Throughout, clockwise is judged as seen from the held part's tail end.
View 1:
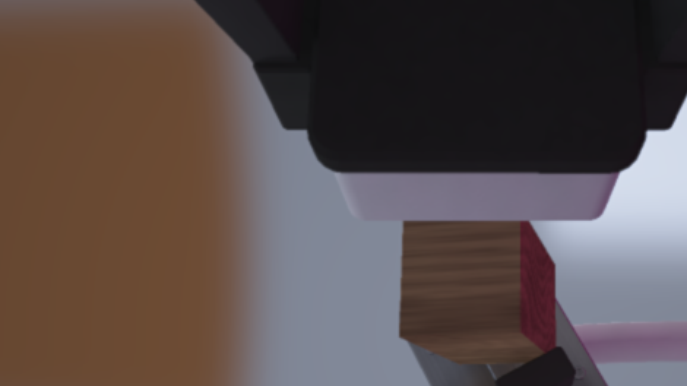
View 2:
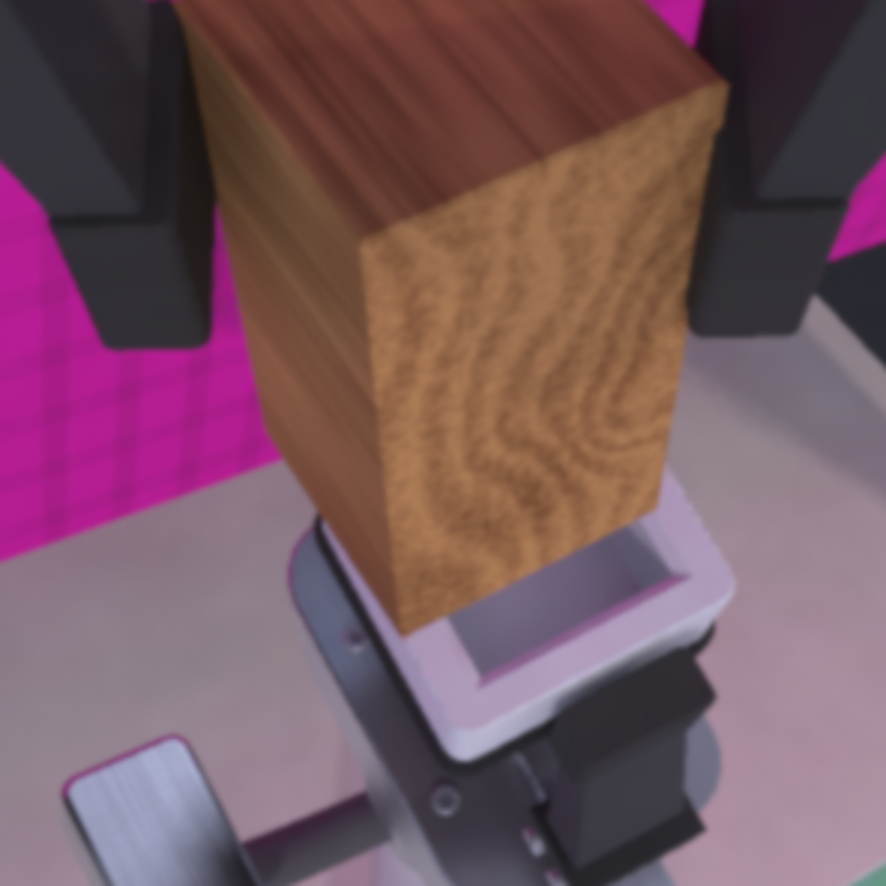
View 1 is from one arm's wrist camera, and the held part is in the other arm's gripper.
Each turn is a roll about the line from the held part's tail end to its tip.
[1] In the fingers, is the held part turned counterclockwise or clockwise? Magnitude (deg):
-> Counterclockwise, 29.3°
